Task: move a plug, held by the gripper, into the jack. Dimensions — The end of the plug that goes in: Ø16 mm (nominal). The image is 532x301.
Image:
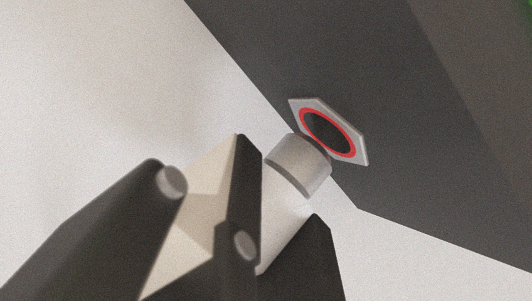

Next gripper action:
It's lined up and straight, so slide it straight in.
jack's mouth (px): (326, 133)
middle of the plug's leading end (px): (313, 147)
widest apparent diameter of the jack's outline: 59 px
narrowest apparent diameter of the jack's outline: 22 px
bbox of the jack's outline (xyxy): [303, 112, 350, 153]
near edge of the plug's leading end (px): (318, 142)
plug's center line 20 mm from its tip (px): (265, 203)
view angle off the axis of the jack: 69°
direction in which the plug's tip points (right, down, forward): [0.65, -0.72, 0.24]
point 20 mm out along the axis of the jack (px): (279, 187)
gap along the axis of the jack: 5.5 mm
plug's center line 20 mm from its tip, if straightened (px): (265, 203)
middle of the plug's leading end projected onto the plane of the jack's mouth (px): (326, 133)
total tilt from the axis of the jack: 0°
